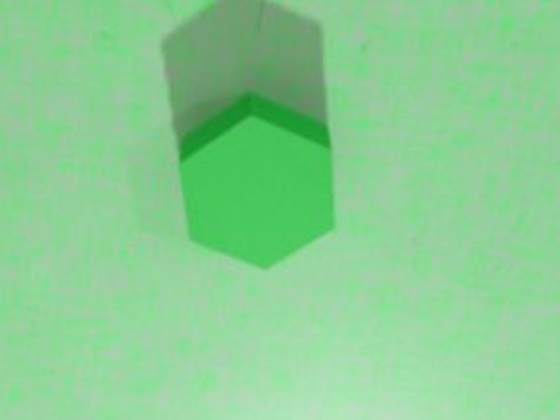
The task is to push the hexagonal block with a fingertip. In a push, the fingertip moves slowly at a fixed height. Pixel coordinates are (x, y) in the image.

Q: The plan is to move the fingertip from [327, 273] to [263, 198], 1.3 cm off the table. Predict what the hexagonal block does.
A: It slides along with almost no turn.
